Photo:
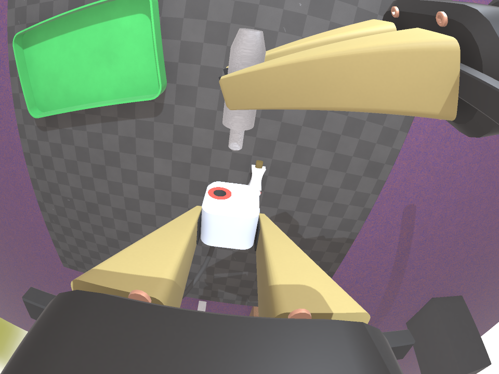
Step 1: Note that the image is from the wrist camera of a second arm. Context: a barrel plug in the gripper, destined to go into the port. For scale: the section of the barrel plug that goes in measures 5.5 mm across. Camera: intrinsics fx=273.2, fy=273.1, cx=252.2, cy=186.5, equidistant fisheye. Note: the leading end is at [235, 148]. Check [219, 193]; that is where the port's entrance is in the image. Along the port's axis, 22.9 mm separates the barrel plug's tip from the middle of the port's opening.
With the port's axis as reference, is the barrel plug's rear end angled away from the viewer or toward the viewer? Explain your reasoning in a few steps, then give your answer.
If it were straight, the barrel plug would be seen about 68° from end-on
It's seen about 61° from end-on
Its rear end leans 68 - 61 = 7° toward the viewer, so its leading end points away from the viewer
Answer: toward
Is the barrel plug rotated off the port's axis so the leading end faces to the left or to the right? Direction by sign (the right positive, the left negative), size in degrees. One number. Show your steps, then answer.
Leading end at [235, 148]
30 mm back along its center line: [244, 75]
If it were straight, that would be at [245, 73]
The difference has a component of 0.3 px to the left
At about 2.8 px/mm, that's 0.3 / 2.8 = 0.1 mm
Its rear end leans asin(0.1 / 30) = 0° that way
Answer: 0
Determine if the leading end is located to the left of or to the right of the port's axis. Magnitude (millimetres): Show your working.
Leading end at [235, 148], port at [219, 193]
Gap along the axis ≈ 22.9 mm
Pushed straight in, it lands at [229, 196]
Its miss has a component of 9.8 px to the right
Scale that way ≈ 2.26 px/mm
Offset = 9.8 / 2.26 = 4.3 mm
Answer: 4.3 mm right
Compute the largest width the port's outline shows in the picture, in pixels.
13
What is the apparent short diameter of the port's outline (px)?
7
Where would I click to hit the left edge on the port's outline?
[213, 192]
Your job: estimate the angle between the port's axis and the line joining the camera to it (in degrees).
59
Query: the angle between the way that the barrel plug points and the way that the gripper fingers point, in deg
68
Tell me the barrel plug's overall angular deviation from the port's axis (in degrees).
7
